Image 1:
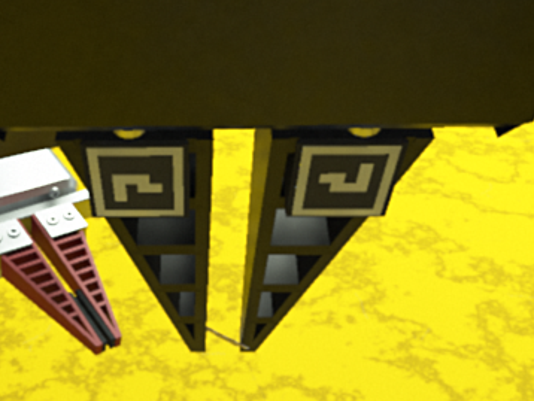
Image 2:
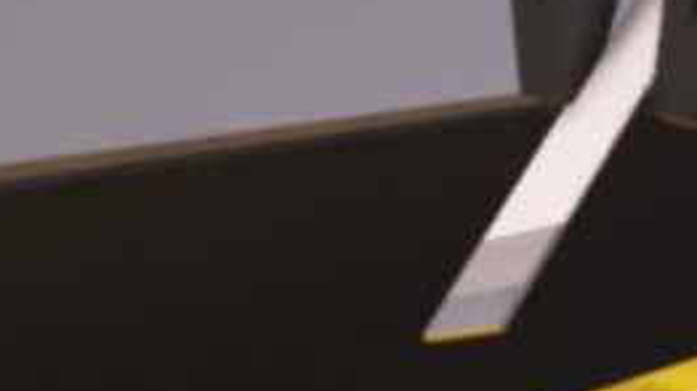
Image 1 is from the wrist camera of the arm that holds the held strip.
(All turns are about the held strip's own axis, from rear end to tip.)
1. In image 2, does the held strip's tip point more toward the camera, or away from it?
toward

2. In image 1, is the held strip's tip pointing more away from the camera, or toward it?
away

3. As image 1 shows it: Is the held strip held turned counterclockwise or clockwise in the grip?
clockwise

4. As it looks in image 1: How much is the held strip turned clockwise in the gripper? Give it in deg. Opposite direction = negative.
+27

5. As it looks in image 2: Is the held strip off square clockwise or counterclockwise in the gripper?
counterclockwise

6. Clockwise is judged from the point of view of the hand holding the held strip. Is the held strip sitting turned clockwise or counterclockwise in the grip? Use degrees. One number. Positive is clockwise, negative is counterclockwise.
+27
